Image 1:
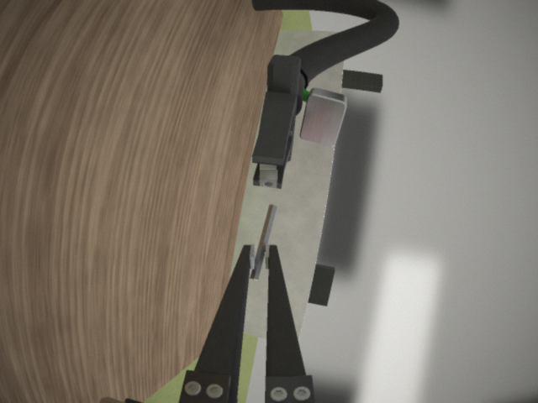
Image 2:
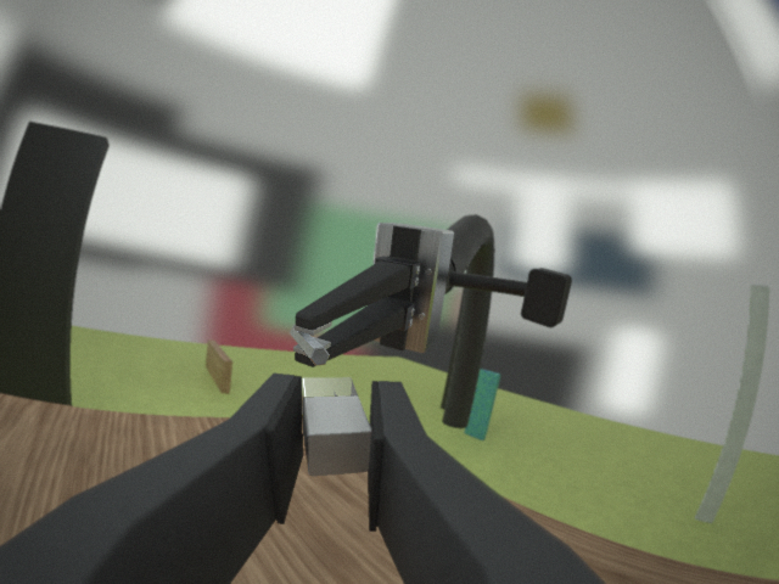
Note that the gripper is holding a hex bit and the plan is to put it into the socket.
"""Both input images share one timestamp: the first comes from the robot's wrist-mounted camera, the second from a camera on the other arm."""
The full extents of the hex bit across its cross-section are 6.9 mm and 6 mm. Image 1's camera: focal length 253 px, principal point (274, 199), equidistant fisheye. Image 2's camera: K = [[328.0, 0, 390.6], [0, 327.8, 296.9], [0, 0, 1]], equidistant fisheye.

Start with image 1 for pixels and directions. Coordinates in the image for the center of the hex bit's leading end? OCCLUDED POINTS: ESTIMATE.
(273, 205)

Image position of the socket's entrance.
(268, 184)

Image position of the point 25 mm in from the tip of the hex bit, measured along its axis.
(264, 238)

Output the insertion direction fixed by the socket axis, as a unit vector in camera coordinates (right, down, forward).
[0.00, -0.89, 0.46]

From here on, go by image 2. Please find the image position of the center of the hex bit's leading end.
(319, 356)

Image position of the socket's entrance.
(325, 397)

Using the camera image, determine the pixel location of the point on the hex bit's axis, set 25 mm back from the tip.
(307, 343)

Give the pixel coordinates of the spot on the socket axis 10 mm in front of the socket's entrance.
(322, 379)

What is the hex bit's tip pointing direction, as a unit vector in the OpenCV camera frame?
[0.41, 0.05, -0.91]

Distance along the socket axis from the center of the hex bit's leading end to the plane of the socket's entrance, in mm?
18.4 mm

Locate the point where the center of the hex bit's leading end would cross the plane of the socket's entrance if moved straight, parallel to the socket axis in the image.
(326, 386)

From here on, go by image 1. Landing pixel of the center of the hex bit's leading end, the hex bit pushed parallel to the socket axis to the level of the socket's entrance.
(273, 184)

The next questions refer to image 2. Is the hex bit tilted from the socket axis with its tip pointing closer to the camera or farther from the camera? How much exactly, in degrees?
12° closer

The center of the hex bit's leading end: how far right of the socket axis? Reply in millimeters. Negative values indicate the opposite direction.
0.9

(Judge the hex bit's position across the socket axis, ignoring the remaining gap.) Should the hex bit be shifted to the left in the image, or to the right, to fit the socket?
It should be shifted to the left.

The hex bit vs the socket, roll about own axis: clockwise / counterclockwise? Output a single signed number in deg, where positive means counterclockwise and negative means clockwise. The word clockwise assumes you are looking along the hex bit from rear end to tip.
-6

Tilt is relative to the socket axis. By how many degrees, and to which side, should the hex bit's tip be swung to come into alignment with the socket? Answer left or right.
9 degrees, left

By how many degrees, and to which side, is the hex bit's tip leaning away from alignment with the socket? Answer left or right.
9 degrees, right

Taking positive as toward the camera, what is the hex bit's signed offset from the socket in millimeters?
+3.7 mm
